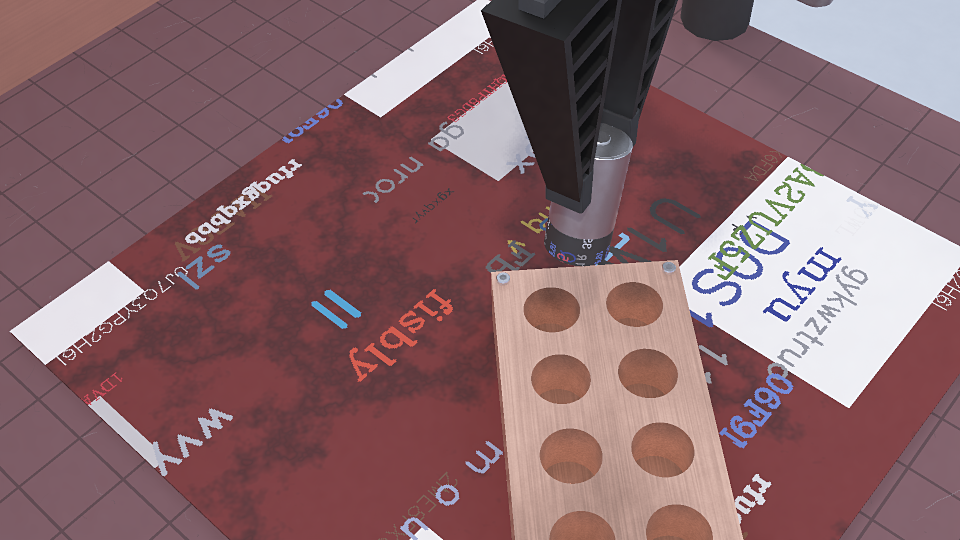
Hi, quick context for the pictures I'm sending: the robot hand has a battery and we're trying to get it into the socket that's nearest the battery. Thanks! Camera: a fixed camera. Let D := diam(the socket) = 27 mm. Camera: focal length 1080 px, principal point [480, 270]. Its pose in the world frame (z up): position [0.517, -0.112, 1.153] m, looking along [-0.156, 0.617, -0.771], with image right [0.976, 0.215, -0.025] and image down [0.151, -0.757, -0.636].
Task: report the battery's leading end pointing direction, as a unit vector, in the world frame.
[-0.08, -0.22, -0.97]

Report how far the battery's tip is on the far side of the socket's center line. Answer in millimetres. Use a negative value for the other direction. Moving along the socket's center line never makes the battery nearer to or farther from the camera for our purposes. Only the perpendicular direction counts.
7.5

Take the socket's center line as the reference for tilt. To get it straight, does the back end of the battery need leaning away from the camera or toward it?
Toward the camera

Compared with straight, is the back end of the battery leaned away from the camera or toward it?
Away from the camera

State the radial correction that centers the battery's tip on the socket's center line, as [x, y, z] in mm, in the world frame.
[-2.1, -7.8, 0.0]

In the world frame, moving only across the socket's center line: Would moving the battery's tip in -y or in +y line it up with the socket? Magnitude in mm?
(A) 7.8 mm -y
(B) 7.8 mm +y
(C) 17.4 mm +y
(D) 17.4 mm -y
A

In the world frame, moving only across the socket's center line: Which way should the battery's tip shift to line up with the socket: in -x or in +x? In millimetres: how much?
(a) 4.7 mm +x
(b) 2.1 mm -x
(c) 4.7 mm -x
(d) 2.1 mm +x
b

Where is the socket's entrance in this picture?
[560, 378]

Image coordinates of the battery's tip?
[576, 246]

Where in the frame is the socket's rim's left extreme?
[531, 376]

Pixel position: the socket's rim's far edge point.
[562, 354]

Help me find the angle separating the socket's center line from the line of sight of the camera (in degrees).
33.8°

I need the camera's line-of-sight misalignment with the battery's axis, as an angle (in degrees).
53.3°

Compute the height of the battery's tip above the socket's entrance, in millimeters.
83.3 mm

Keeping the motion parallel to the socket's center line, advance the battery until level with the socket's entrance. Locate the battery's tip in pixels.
[568, 365]

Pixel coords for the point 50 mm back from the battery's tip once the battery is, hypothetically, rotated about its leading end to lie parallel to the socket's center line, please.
[582, 155]
